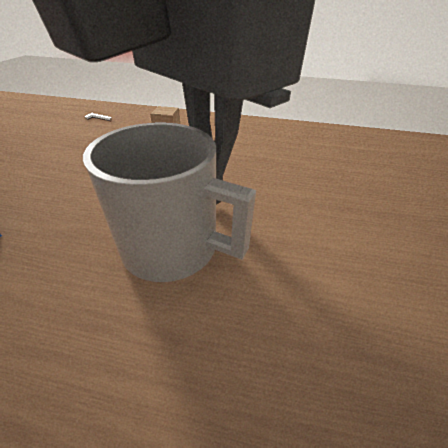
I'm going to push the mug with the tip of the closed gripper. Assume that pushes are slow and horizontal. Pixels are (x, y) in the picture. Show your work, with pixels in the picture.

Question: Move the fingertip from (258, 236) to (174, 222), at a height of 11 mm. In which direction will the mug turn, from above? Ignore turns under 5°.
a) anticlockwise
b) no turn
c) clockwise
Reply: Center of mass: (170, 211)
Looking along the push, its line passes 15 mm right of the center of mass.
Pushing on the right turns it counterclockwise.
Answer: a
